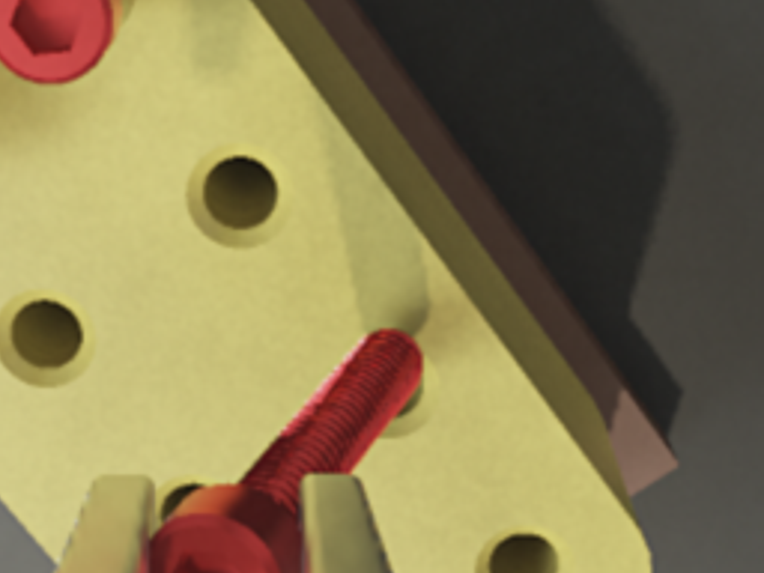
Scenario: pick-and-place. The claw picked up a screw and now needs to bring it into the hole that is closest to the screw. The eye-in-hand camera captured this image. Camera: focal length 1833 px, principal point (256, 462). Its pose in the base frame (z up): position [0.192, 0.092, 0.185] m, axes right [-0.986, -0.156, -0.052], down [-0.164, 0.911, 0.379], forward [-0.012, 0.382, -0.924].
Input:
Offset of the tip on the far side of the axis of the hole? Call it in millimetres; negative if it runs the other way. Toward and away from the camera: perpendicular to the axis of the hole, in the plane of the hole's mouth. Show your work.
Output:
Tip at (390, 360), hole at (387, 390)
Gap along the axis ≈ 3.7 mm
Pushed straight in, it lands at (390, 346)
Its miss has a component of 44.2 px toward the camera
Scale that way ≈ 11.27 px/mm
Offset = 44.2 / 11.27 = 3.9 mm
Answer: -3.9

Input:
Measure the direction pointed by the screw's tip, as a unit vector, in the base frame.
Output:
[-0.27, -0.06, -0.96]

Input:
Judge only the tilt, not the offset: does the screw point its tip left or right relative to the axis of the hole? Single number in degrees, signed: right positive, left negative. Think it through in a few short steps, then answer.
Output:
Tip at (390, 360)
30 mm back along its center line: (273, 504)
If it were straight, that would be at (398, 508)
The difference has a component of 124.4 px left
At about 14.95 px/mm, that's 124.4 / 14.95 = 8.3 mm
Its rear end leans asin(8.3 / 30) = 16° that way, so its tip points right
Answer: 16

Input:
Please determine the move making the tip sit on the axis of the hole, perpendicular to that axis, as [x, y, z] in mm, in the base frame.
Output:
[-0.5, 3.9, 0.0]
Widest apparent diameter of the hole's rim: 74 px
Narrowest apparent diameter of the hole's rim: 69 px
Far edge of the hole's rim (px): (389, 425)
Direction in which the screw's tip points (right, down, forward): [0.33, -0.37, 0.87]
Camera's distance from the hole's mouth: 15.5 cm
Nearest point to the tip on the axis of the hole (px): (388, 405)
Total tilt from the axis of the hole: 16°
